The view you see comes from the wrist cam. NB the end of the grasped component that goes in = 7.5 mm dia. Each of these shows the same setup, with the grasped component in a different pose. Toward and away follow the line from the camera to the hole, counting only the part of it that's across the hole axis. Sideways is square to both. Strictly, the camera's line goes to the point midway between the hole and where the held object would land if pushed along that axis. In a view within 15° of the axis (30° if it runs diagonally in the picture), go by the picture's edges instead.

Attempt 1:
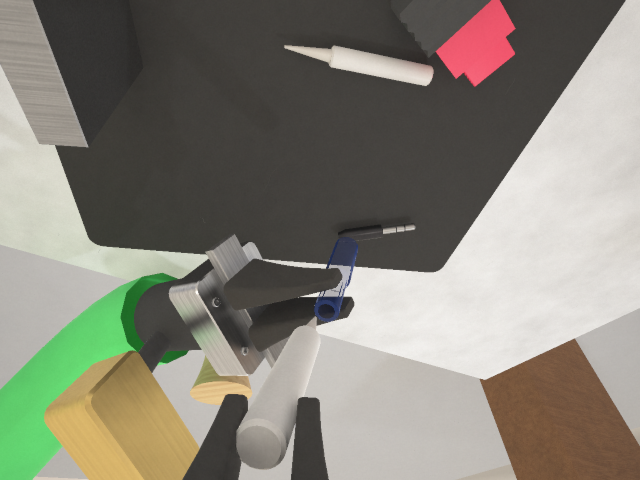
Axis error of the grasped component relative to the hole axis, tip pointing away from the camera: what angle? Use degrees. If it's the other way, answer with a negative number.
18.1
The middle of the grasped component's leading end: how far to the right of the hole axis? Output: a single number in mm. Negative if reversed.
-4
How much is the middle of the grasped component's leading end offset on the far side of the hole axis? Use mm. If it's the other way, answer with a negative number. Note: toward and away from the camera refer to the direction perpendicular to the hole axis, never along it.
1
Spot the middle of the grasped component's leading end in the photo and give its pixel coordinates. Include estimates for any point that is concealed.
(315, 318)
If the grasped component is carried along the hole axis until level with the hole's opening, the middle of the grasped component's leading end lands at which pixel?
(317, 310)

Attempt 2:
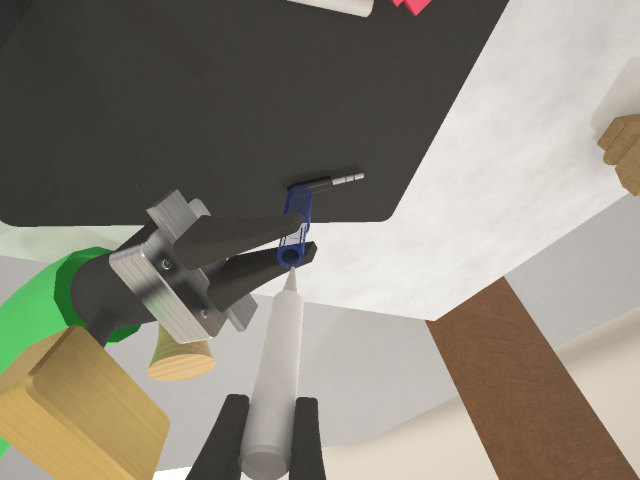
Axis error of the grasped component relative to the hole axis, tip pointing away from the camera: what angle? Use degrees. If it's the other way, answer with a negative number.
4.3
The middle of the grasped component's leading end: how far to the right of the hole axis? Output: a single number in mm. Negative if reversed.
2
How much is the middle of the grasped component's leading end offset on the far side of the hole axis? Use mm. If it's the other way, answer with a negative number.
4
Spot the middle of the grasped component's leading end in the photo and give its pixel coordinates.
(293, 267)
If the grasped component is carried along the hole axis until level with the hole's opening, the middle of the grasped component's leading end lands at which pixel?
(293, 263)

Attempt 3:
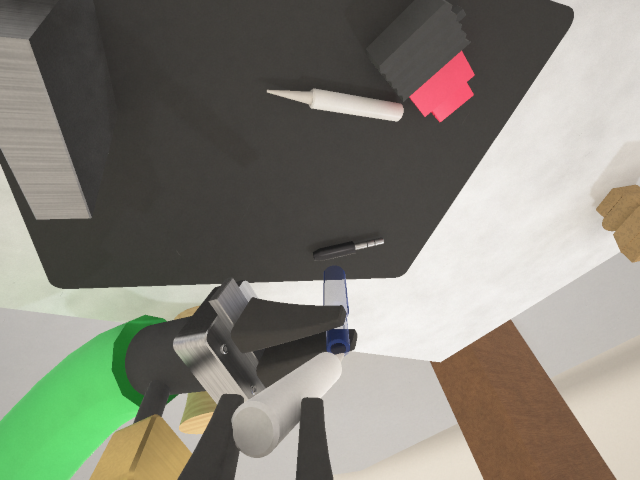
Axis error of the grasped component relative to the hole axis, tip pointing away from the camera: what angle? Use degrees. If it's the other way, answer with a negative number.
32.5
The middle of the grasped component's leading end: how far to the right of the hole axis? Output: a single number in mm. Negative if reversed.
2
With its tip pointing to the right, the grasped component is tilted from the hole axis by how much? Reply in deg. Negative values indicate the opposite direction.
13.1
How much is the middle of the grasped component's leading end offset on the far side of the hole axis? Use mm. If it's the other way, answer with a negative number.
-12
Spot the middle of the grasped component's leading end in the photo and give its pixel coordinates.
(342, 354)
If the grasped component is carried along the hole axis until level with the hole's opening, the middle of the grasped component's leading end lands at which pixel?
(341, 330)

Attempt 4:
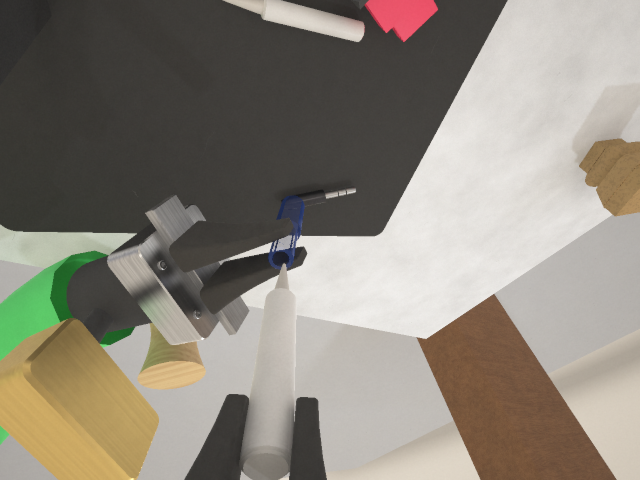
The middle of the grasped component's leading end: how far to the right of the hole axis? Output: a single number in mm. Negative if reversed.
2
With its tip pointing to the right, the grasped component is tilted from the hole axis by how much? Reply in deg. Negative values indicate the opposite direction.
-3.1
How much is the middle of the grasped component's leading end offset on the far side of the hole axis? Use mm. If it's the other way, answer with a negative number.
-3
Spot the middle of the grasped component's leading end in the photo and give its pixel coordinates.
(284, 264)
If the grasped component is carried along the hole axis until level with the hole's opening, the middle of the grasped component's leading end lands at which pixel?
(286, 254)

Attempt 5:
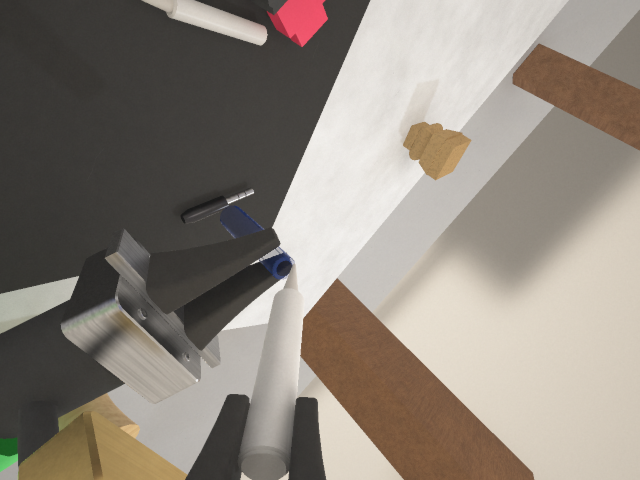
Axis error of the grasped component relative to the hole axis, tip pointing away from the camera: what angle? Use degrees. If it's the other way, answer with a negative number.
21.1
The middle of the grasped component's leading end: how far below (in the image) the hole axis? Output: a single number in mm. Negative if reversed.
-4
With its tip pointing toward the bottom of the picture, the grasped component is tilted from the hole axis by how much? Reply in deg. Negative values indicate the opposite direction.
-23.9
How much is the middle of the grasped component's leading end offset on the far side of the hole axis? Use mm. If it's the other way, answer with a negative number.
-5
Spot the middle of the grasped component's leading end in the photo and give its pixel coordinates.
(294, 265)
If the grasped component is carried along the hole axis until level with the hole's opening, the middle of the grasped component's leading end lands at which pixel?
(284, 256)

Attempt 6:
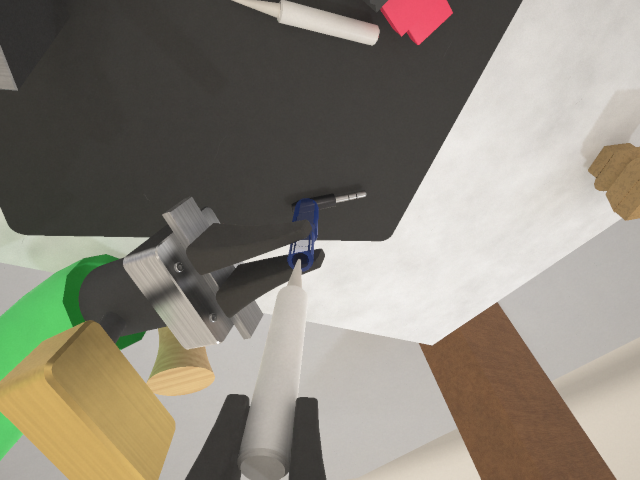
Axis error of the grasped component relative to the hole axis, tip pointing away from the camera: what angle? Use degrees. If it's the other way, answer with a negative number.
-3.0
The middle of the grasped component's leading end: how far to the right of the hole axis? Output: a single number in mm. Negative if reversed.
-1
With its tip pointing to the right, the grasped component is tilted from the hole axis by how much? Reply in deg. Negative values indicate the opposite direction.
1.1
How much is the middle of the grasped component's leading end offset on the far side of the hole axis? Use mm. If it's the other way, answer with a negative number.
-4
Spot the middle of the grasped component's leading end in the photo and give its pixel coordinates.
(299, 260)
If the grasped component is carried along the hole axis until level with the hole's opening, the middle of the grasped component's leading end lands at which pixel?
(300, 252)
